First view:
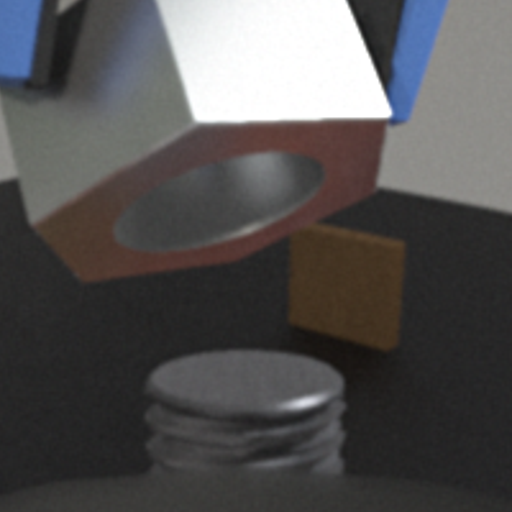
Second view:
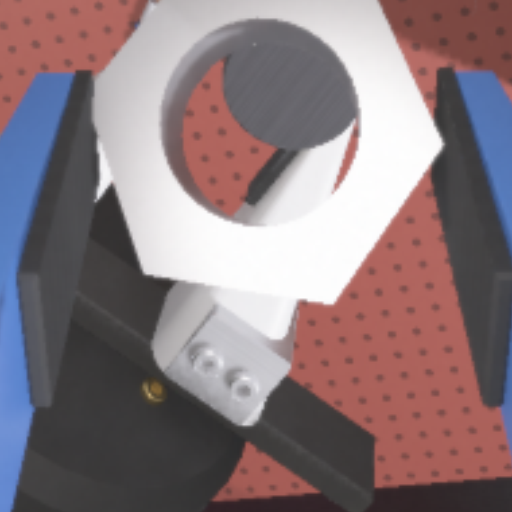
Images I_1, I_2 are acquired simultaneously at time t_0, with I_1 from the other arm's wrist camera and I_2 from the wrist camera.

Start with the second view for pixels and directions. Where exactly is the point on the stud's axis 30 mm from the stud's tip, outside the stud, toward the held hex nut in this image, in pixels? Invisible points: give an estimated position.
[275, 185]
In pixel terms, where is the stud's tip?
[292, 85]
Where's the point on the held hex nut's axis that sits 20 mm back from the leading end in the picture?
[260, 119]
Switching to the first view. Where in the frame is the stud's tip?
[244, 375]
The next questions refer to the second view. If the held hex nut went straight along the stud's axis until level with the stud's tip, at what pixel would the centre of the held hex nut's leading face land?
[281, 72]
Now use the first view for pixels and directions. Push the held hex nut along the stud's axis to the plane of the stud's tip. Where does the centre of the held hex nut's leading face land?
[222, 373]
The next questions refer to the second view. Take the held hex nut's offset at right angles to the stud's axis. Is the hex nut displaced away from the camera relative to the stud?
No
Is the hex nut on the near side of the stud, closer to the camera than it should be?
Yes
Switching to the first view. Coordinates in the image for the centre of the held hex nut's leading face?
[220, 205]
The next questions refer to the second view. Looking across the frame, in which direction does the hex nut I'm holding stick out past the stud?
To the left.
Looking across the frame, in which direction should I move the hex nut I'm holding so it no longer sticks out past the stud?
To the right.
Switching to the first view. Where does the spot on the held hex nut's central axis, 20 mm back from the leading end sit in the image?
[173, 59]
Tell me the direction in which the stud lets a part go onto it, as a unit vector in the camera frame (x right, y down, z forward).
[0.01, 0.93, 0.38]
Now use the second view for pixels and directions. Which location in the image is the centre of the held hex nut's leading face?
[269, 132]
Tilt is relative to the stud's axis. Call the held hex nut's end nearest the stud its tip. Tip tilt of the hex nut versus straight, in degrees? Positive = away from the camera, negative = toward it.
+31.7°
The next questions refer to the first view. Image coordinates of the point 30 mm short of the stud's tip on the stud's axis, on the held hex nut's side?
[243, 114]
